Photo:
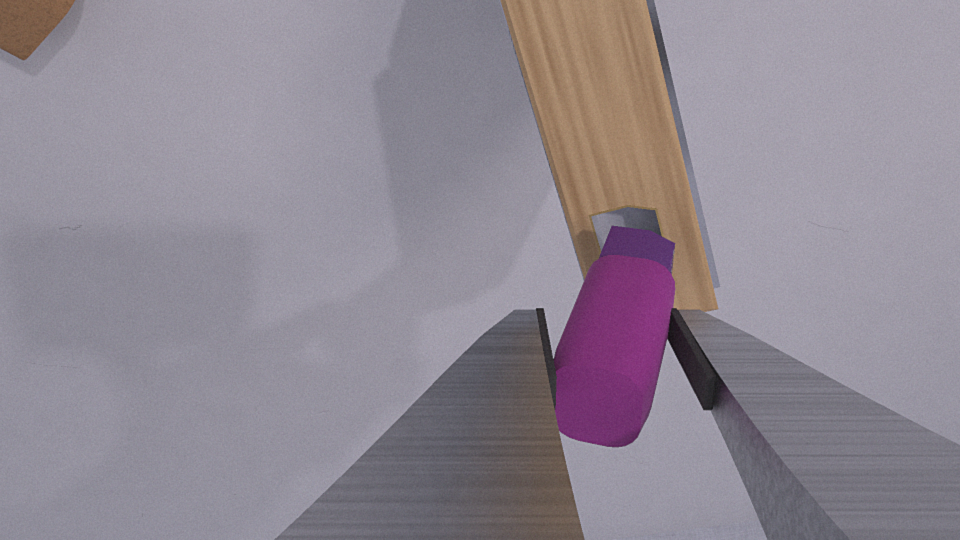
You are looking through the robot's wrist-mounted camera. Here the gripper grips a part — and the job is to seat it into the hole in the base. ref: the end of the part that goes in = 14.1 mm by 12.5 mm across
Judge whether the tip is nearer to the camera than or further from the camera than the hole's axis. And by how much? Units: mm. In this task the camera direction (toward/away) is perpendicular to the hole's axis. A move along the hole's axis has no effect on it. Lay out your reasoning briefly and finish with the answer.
Tip at (641, 259), hole at (630, 239)
Gap along the axis ≈ 11.6 mm
Pushed straight in, it lands at (638, 237)
Its miss has a component of 1.3 px nearer to the camera
Scale that way ≈ 4.34 px/mm
Offset = 1.3 / 4.34 = 0.3 mm
Answer: 0.3 mm nearer

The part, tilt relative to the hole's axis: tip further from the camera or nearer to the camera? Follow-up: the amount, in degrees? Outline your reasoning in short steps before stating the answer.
Tip at (641, 259)
30 mm back along its center line: (613, 349)
If it were straight, that would be at (651, 333)
The difference has a component of 14.3 px further from the camera
At about 5.2 px/mm, that's 14.3 / 5.2 = 2.8 mm
Its tail end leans asin(2.8 / 30) = 5° that way, so its tip points nearer to the camera
Answer: 5 deg nearer

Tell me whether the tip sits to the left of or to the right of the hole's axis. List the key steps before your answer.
Tip at (641, 259), hole at (630, 239)
Gap along the axis ≈ 11.6 mm
Pushed straight in, it lands at (638, 237)
Its miss has a component of 8.1 px to the right
Scale that way ≈ 4.79 px/mm
Offset = 8.1 / 4.79 = 1.7 mm
Answer: Right

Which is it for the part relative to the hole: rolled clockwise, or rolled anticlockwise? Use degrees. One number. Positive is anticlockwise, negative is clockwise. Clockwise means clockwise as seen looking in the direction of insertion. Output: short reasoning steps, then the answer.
Across its tip, its midline runs from (610, 255) to (673, 264)
Matched to the hole, that would run from (611, 263) to (672, 255)
So it's rolled about 18° clockwise
Answer: -18

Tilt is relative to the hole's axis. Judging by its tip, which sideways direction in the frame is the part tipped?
Right

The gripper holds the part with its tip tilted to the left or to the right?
The tip is tilted to the right.
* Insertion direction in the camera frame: [0.12, -0.42, 0.90]
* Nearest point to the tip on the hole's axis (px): (632, 262)
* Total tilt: 14 deg
